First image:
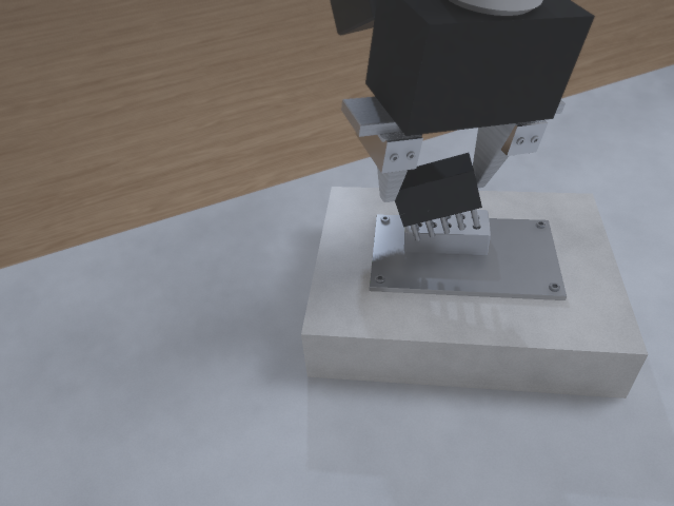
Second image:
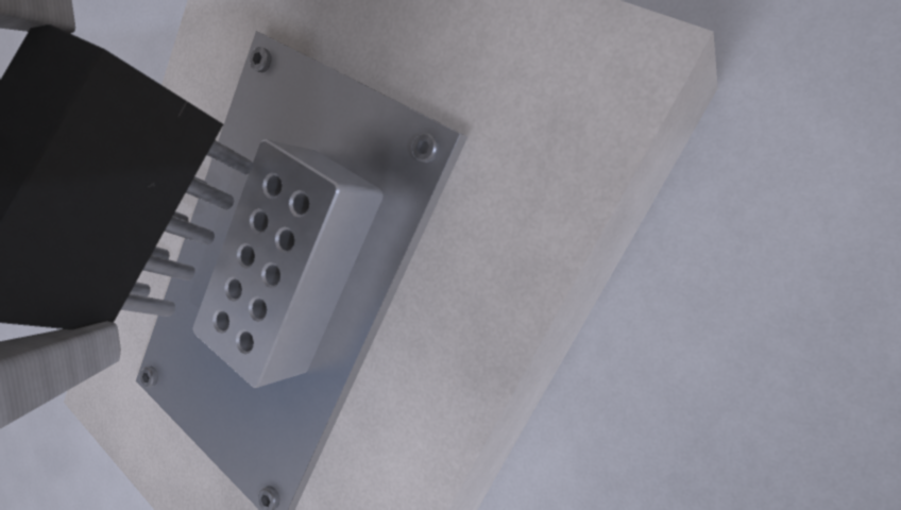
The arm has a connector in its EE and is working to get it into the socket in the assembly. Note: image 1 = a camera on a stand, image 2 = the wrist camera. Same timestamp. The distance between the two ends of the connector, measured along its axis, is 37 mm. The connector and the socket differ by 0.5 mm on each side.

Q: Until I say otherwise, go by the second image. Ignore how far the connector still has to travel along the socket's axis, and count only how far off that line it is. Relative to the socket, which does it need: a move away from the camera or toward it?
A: toward
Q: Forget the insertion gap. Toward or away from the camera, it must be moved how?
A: Toward the camera
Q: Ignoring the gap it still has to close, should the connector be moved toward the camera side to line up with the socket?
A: Yes
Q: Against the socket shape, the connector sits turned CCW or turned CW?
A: CCW
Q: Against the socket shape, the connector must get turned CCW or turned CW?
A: CW
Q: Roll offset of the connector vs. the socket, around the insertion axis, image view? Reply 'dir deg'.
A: ccw 5
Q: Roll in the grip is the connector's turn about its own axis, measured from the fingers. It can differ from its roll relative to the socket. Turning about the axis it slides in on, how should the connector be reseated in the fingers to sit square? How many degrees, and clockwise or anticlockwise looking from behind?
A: 24 degrees anticlockwise
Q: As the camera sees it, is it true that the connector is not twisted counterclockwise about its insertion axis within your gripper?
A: Yes
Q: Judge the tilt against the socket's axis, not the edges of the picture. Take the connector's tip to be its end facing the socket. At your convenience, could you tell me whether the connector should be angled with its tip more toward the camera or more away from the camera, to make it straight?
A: Toward
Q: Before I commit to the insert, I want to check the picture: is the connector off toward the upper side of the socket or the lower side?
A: It's off toward the upper side in the picture.
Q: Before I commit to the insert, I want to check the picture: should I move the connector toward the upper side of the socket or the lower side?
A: Move it toward the lower side in the picture.
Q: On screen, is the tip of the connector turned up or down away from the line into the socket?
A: down
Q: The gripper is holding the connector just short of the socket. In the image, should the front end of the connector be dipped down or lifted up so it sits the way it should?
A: up
